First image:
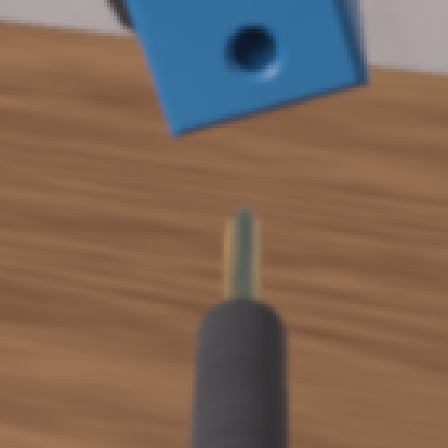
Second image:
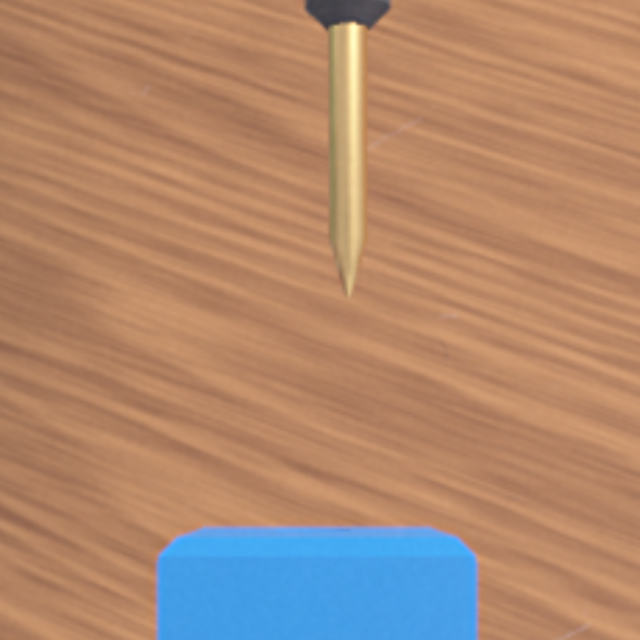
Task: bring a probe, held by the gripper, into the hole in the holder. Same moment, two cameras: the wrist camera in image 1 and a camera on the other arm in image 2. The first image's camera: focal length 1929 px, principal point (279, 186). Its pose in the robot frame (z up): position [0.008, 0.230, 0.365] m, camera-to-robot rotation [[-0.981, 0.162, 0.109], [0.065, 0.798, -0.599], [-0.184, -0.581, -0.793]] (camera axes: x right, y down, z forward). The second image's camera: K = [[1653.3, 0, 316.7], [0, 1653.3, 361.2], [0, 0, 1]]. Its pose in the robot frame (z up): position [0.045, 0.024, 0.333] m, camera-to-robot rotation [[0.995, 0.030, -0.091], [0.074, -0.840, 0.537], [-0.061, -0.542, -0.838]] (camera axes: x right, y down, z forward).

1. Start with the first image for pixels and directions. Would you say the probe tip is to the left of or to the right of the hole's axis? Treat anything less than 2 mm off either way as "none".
none

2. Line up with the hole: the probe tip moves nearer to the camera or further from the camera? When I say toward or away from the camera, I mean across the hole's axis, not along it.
nearer

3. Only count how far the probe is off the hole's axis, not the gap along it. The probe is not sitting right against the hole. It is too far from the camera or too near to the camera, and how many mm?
Too far from the camera, by 8.6 mm.

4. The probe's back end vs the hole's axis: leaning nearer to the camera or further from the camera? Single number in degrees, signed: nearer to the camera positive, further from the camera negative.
0

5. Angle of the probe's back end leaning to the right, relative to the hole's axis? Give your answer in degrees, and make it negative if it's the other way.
0

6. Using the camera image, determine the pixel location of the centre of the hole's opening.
(254, 53)

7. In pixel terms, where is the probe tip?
(245, 206)

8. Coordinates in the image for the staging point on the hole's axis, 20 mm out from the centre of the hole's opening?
(253, 123)

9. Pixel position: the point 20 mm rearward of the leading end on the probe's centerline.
(242, 298)

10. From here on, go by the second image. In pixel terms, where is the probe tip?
(348, 296)

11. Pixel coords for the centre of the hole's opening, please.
(313, 529)

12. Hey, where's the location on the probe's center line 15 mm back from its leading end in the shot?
(348, 138)

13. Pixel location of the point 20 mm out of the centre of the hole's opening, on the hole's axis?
(313, 302)

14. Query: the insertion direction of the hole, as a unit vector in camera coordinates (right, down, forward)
[0.00, 1.00, -0.08]

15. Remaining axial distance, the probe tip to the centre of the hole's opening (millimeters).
21.4 mm

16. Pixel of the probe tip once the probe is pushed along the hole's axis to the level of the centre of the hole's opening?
(348, 527)

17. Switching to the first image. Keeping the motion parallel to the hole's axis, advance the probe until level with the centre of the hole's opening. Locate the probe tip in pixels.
(247, 125)
